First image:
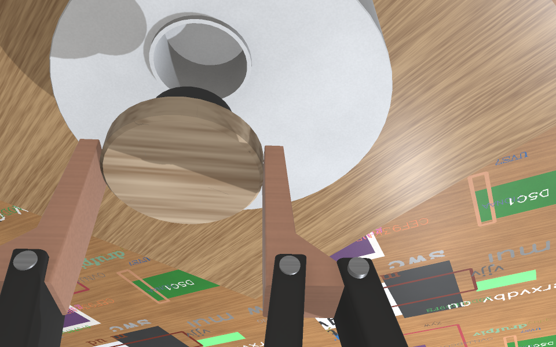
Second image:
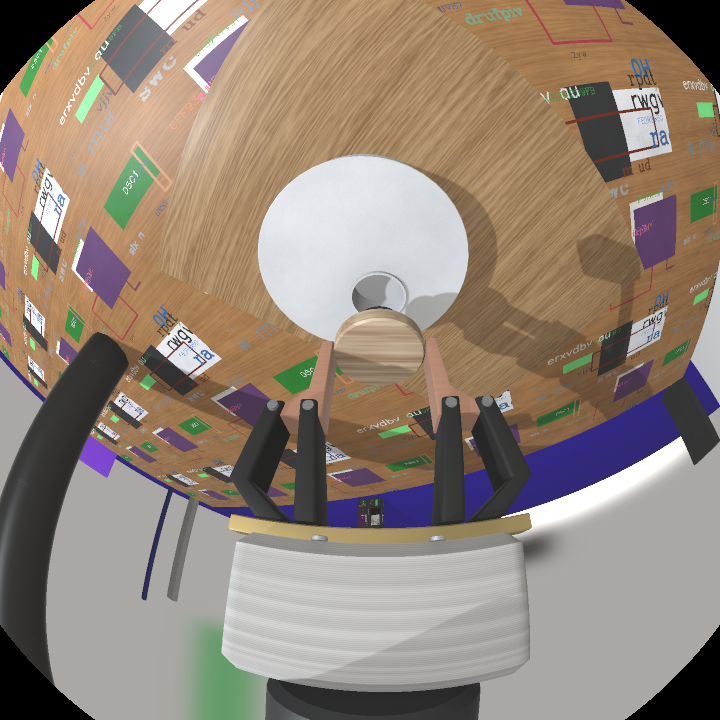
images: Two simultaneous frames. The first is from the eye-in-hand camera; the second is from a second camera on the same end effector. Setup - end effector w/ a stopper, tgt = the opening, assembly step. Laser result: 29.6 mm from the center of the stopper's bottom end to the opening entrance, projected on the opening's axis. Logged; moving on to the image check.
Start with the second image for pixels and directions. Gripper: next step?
It's lined up and straight, so guide it straight in.
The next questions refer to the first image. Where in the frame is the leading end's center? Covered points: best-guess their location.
(191, 120)
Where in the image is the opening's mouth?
(200, 65)
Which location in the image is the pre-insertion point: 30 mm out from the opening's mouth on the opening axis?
(191, 121)
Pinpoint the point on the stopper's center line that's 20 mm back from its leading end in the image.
(184, 167)
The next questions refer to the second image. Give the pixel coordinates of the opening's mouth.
(377, 297)
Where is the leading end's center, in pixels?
(378, 326)
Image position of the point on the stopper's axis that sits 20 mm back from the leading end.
(379, 350)
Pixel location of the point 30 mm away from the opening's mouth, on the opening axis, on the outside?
(378, 326)
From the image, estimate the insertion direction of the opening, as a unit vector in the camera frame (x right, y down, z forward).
[0.03, -0.70, 0.72]
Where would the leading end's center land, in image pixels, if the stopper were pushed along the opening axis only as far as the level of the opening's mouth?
(377, 298)
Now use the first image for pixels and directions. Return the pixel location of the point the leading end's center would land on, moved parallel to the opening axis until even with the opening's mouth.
(200, 64)
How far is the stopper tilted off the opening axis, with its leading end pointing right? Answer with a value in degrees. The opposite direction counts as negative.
0
